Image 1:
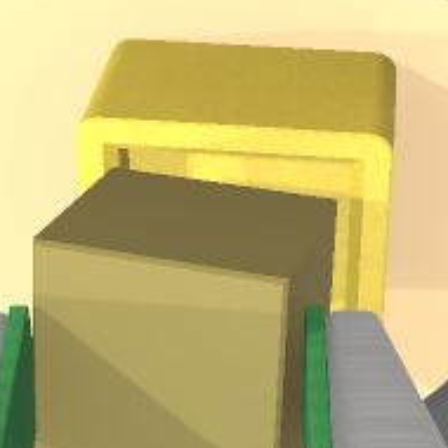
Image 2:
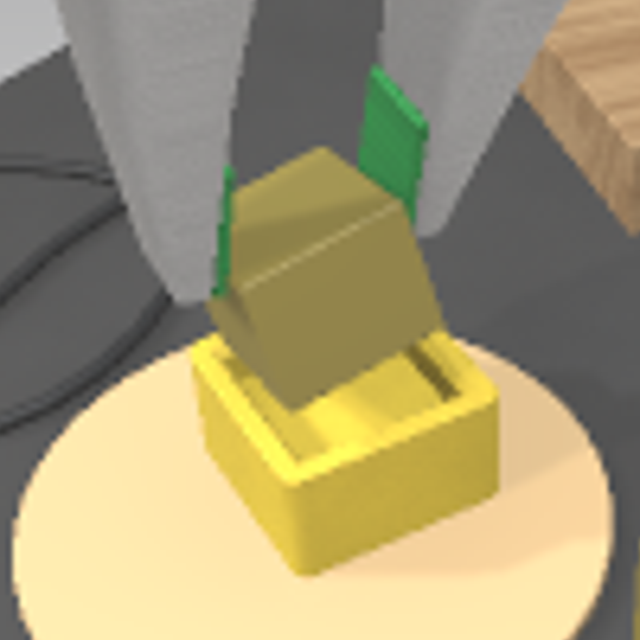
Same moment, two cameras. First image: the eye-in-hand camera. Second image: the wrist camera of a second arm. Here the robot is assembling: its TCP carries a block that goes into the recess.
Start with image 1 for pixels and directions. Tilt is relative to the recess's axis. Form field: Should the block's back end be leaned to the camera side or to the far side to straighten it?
The back end should be leaned 10° to the far side.
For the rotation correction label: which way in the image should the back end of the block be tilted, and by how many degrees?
Right, 11°
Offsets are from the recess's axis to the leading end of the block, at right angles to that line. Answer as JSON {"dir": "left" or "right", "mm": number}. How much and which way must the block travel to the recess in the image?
{"dir": "right", "mm": 1}
